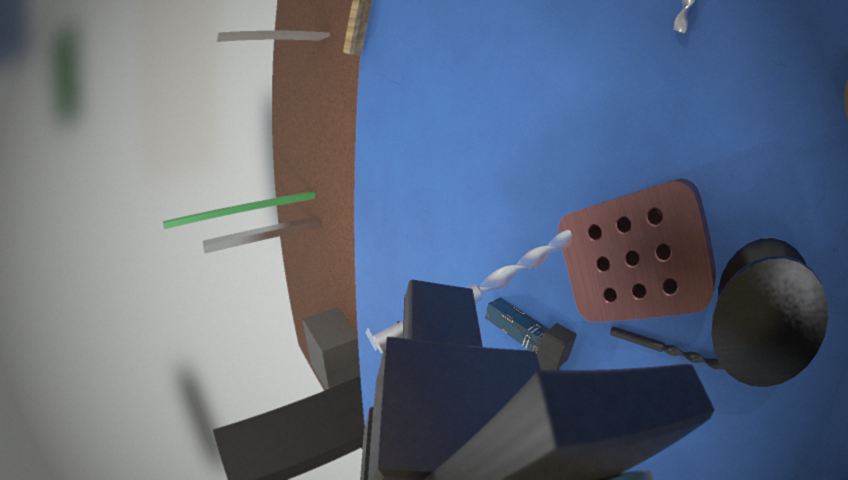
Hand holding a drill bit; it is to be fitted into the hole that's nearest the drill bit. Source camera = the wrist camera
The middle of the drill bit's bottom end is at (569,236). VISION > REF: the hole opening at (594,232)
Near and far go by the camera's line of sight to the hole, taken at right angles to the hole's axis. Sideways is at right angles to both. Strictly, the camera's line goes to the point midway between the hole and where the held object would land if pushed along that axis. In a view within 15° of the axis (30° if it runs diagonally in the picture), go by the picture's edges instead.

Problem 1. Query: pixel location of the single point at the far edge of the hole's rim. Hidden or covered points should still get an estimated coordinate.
(588,235)

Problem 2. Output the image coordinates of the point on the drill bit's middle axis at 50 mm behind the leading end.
(457,302)

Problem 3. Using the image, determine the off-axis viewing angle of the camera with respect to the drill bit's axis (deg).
49.6°

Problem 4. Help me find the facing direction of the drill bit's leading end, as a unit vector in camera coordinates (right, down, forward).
[0.87, -0.40, 0.29]

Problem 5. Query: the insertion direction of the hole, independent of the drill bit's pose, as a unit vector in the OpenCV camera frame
[0.79, -0.21, 0.57]

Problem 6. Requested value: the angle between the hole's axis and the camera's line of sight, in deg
25.8°

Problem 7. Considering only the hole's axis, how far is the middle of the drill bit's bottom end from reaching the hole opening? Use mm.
18.5 mm

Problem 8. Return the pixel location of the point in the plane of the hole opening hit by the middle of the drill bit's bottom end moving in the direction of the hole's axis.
(588,227)

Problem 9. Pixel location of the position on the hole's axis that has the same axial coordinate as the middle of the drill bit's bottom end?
(575,242)

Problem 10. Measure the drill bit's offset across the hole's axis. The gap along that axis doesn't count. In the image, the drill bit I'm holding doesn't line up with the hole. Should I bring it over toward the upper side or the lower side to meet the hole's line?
lower

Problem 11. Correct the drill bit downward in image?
Yes

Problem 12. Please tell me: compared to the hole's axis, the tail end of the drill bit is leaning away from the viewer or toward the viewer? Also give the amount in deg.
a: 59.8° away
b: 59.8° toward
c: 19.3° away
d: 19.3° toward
c

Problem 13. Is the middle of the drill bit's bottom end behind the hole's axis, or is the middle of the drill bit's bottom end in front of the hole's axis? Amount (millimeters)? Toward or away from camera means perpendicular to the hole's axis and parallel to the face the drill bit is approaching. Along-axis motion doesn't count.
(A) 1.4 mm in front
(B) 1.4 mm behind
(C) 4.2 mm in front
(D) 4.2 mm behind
B

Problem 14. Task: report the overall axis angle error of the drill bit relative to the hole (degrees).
20.0°
